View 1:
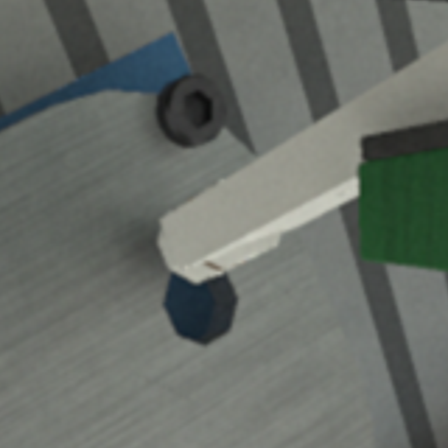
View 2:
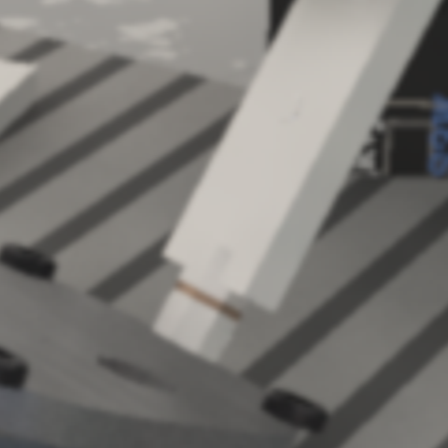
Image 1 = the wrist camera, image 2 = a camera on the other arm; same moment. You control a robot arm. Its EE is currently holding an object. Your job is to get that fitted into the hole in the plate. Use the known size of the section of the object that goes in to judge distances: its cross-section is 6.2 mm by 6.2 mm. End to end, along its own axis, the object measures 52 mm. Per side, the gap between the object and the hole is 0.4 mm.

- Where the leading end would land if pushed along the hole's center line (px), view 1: x=172, y=248
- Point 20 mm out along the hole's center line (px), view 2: x=221, y=153
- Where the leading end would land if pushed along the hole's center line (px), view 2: x=171, y=378
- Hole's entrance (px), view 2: x=135, y=373
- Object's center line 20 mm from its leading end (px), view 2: x=292, y=140
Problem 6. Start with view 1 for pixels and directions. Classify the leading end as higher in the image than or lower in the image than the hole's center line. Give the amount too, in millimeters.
5 mm higher
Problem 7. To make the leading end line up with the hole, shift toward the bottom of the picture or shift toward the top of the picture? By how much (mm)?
5 mm down
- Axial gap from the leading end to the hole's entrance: 3 mm
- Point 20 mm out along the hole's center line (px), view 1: x=352, y=281
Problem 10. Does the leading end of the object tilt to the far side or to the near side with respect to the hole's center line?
Far side
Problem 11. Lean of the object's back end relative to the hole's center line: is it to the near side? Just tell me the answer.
Yes
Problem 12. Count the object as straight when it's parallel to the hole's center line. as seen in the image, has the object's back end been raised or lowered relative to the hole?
it's been raised.
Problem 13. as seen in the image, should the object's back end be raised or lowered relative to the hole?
it should be lowered.
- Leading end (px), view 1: x=192, y=244
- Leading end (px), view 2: x=184, y=346
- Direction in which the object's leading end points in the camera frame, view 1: [-0.32, 0.19, 0.93]
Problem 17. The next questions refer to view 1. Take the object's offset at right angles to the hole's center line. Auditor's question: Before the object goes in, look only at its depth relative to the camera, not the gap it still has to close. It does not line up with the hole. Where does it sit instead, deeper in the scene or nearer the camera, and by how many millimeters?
Nearer the camera, 2 mm
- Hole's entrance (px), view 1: x=201, y=301
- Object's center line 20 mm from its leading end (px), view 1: x=325, y=169
